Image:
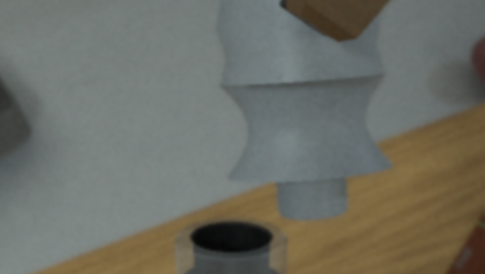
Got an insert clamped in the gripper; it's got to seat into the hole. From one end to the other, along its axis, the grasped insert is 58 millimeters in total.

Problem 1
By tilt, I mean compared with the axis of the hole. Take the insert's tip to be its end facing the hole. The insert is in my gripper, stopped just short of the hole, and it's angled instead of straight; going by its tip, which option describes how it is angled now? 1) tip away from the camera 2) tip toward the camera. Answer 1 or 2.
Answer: 2

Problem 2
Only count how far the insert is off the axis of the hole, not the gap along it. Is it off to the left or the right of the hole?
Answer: right

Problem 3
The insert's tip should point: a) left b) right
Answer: a

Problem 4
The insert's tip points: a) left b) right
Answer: b

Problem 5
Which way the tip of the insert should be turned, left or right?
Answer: It should be turned to the left.

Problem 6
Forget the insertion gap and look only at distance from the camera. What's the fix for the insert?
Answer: Move it toward the camera.

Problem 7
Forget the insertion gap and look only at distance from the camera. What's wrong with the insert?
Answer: Too far from the camera.

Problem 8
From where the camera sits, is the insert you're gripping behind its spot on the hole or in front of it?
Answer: Behind
